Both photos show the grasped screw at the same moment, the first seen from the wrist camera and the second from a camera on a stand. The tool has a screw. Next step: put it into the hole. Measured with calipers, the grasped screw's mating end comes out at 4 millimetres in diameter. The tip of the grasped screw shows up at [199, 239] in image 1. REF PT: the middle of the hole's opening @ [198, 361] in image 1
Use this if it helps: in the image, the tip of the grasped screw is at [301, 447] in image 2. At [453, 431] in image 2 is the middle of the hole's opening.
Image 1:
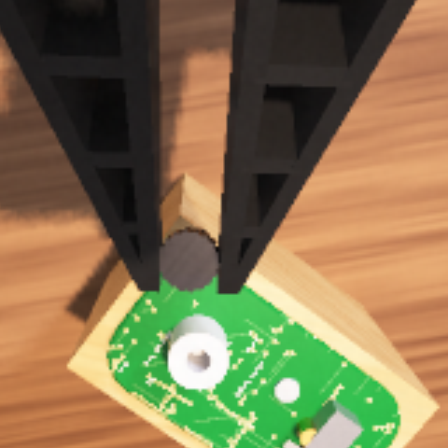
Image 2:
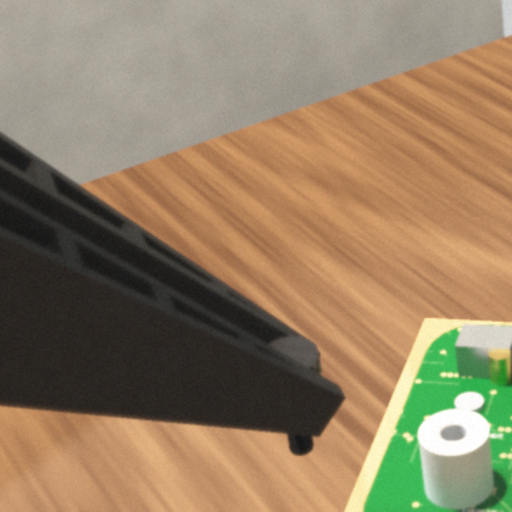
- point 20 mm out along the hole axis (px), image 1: [198, 403]
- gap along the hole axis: 7.2 mm
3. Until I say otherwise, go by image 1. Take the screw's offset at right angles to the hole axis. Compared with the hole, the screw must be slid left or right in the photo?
Left
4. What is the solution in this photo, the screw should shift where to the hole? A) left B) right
A
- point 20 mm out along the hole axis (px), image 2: [443, 333]
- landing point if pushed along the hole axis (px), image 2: [307, 482]
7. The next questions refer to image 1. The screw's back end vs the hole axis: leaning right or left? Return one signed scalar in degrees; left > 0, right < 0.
6
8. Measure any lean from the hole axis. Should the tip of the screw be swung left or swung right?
It should be swung left.
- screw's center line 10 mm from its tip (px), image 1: [194, 250]
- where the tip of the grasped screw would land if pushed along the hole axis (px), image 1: [199, 231]
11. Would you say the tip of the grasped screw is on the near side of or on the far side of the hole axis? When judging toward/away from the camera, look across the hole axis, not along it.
near side
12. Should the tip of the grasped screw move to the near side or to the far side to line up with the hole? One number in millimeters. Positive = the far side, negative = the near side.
25.7
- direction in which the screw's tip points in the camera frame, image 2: [0.04, 0.83, 0.55]
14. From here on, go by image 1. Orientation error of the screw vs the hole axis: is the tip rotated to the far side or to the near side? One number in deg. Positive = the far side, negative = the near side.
1
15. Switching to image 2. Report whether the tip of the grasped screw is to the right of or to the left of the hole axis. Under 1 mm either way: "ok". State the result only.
left
